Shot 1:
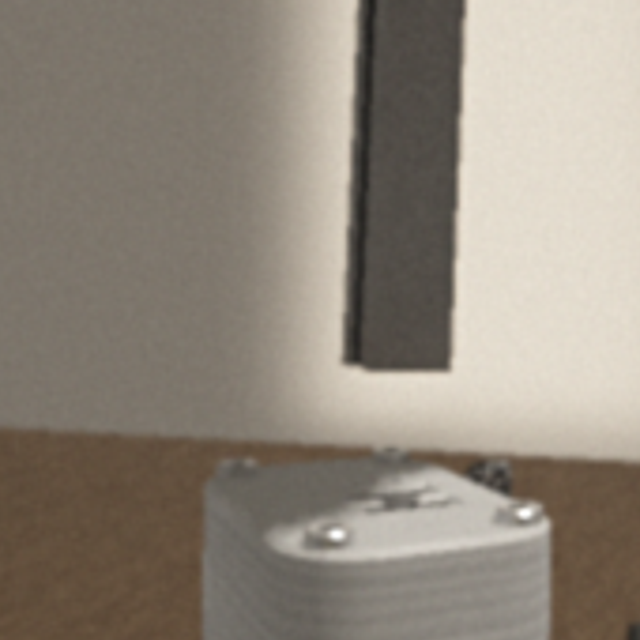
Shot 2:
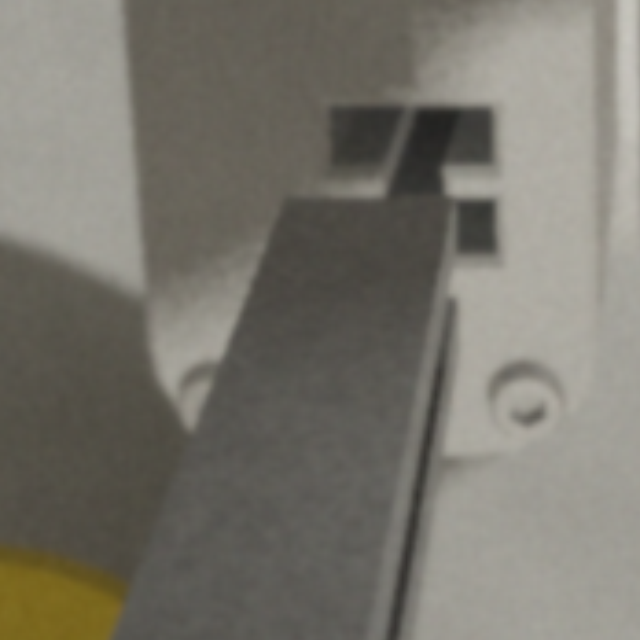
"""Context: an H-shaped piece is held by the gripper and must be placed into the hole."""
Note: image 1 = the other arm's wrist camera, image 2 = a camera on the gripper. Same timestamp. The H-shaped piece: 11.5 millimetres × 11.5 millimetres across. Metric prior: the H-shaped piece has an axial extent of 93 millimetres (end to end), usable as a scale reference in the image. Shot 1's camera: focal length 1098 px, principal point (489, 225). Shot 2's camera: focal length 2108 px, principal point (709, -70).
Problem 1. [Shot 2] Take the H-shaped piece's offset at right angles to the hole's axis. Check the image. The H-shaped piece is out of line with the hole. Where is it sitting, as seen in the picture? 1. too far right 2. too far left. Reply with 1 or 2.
2
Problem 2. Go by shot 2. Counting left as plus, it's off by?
1 mm
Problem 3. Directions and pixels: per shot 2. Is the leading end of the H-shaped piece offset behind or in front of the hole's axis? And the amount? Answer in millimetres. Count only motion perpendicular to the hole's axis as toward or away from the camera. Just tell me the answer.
in front, 1 mm
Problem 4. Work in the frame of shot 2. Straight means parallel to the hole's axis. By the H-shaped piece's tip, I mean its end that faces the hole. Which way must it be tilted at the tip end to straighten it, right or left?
right
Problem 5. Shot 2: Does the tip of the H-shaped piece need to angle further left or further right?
Further right
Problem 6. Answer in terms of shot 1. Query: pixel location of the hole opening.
(399, 497)
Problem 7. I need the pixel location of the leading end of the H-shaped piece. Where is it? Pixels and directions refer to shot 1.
(395, 368)
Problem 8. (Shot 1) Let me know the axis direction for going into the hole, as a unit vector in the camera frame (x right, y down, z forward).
[-0.01, 1.00, -0.02]
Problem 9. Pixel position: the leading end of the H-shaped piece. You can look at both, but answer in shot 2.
(373, 274)
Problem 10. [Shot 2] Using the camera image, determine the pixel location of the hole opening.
(412, 184)
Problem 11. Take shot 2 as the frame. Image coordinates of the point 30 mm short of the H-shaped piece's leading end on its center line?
(311, 507)
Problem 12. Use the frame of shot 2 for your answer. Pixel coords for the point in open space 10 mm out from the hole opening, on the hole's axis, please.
(394, 239)
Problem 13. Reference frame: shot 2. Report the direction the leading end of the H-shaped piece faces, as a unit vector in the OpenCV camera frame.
[-0.04, -0.27, 0.96]
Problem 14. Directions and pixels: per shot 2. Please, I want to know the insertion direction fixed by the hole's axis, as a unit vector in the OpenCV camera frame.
[0.00, -0.28, 0.96]
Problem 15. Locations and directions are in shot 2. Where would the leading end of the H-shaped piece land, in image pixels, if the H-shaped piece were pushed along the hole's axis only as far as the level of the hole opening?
(407, 176)
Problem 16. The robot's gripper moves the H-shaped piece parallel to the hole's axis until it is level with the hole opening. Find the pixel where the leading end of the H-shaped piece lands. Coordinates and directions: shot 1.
(394, 496)
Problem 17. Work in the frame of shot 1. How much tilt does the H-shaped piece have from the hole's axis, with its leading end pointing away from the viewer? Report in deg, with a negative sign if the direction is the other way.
-1
